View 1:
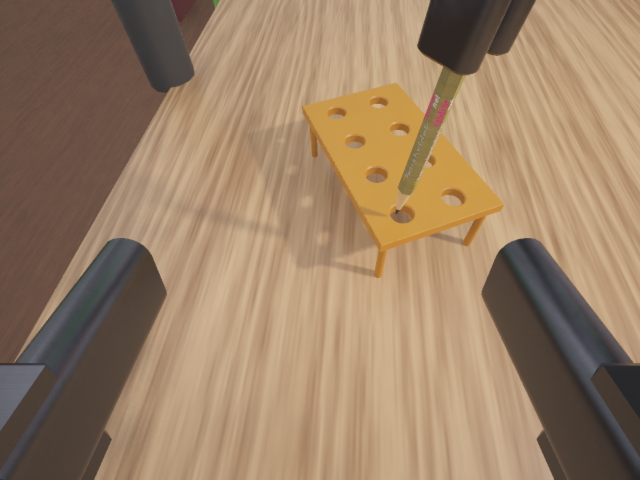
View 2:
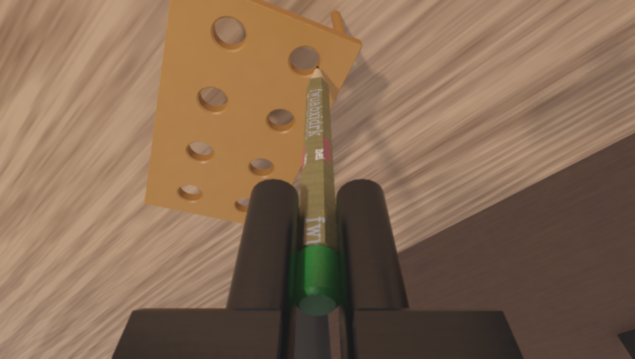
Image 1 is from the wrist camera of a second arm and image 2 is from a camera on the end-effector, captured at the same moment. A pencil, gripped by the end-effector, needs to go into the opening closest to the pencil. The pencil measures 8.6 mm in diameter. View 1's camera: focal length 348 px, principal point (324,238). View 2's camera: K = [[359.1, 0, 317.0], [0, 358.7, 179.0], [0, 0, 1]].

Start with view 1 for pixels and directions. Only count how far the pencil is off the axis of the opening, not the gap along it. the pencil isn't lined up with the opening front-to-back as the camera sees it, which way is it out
forward, toward the camera
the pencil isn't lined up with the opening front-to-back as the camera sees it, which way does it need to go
back, away from the camera
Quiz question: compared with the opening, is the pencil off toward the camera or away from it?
Toward it
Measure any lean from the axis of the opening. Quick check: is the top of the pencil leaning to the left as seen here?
No.
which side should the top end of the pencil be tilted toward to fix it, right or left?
left
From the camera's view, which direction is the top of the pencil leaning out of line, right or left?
Right
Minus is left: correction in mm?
3 mm
